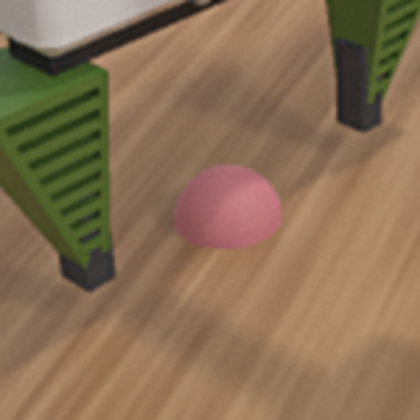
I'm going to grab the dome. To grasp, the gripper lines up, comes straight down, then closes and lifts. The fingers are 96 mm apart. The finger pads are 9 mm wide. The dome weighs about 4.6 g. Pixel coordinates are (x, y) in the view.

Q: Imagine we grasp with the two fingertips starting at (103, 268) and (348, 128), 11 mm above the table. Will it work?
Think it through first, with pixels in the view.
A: Way in: clear.
The fingers overlap it by 5 mm from their tips.
They meet a corner or a slope.
That's too steep for friction to hold.
Answer: No
